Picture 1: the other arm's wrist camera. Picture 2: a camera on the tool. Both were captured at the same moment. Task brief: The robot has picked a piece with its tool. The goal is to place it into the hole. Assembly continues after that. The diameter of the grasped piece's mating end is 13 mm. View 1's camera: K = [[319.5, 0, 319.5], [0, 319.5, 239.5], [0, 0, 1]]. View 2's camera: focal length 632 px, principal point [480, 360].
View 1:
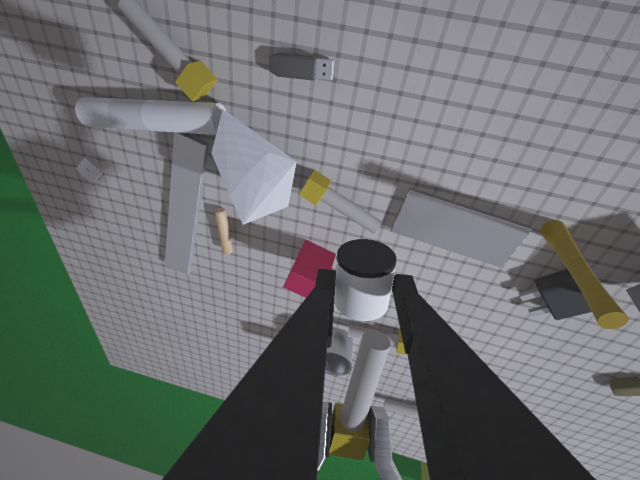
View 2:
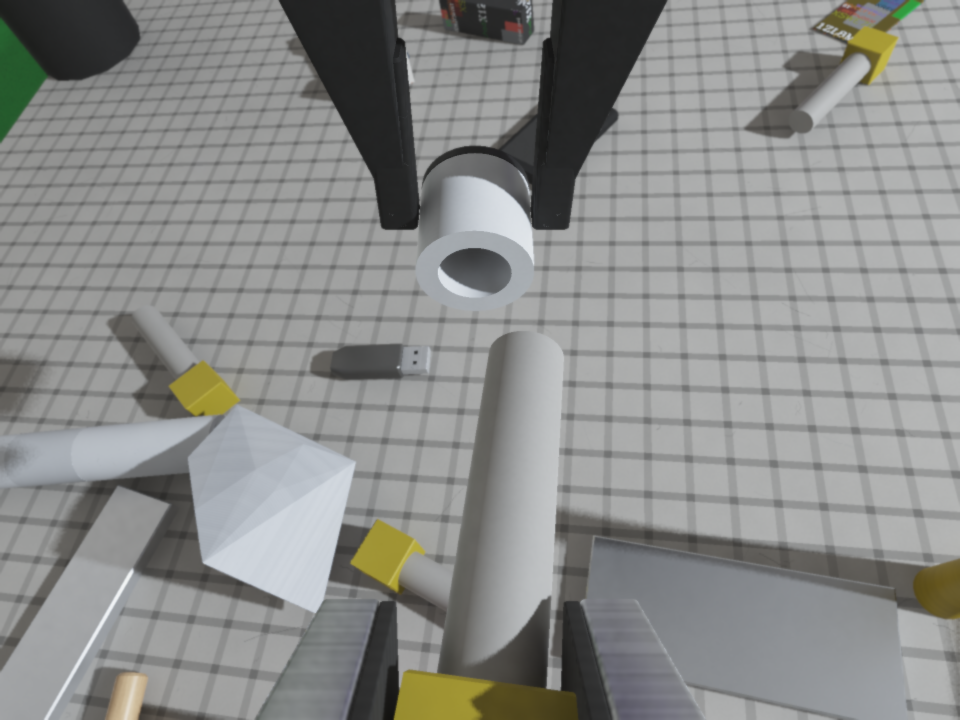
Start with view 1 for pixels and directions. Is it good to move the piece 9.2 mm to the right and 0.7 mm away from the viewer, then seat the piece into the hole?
Not yet. That move goes the wrong way. Tilt the piece's tail end 6 deg to the right and 9 deg away from the viewer, pivoting on its tip. Move the piece 9.2 mm to the left and 0.7 mm away from the viewer. Then guide it straight in.
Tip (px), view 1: [376, 340]
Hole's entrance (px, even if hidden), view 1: [360, 300]
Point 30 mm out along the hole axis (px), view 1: [355, 347]
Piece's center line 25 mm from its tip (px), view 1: [364, 379]
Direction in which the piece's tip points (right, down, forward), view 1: [0.16, -0.90, -0.41]
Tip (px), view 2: [526, 357]
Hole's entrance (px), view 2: [474, 273]
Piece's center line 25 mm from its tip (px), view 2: [512, 482]
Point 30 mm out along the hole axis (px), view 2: [474, 408]
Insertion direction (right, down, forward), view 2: [0.00, -0.83, 0.56]
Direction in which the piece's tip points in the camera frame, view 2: [0.13, -0.73, 0.67]
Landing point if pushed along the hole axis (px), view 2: [521, 266]
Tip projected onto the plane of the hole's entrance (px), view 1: [382, 306]

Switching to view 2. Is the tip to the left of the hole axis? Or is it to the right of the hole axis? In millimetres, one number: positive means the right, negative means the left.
9.0

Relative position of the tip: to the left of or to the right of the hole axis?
Right
